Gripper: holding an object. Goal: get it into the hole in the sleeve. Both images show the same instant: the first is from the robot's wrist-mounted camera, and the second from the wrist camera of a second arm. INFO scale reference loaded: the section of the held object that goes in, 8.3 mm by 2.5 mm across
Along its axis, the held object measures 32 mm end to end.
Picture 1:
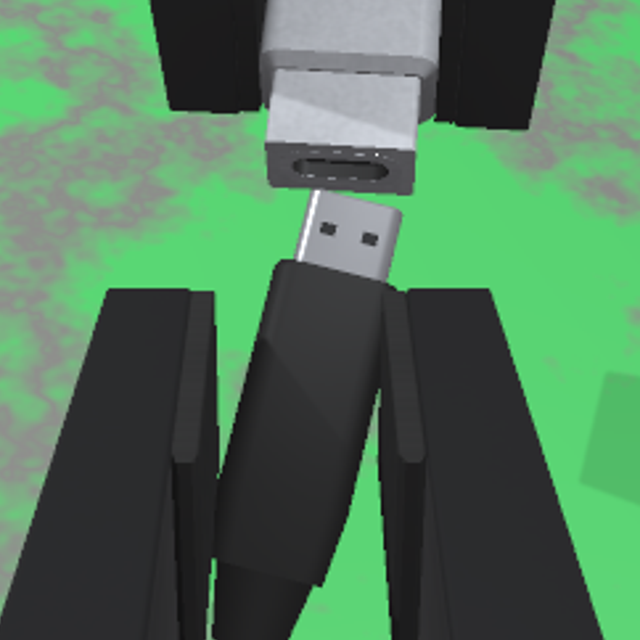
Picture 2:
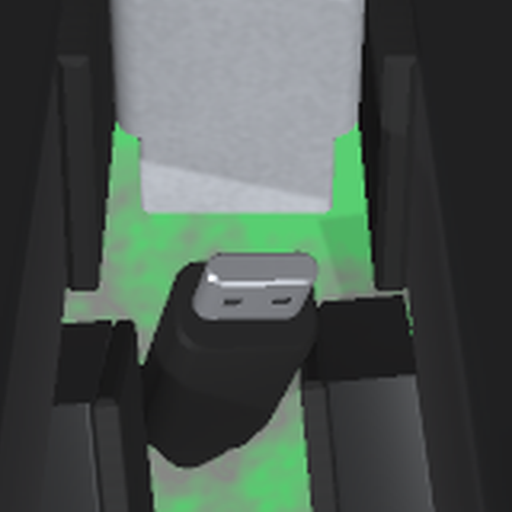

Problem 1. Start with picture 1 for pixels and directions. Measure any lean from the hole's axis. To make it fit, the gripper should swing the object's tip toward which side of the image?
Left
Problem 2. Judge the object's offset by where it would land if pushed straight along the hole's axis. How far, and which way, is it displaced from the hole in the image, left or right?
1.7 mm right
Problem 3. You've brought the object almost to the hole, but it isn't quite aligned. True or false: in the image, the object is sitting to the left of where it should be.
False
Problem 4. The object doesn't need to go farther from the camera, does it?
Yes, it does.
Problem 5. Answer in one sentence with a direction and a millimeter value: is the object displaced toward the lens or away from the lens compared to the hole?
It is displaced 4.1 mm toward the lens.
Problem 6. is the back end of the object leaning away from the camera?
yes
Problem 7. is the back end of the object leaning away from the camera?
yes
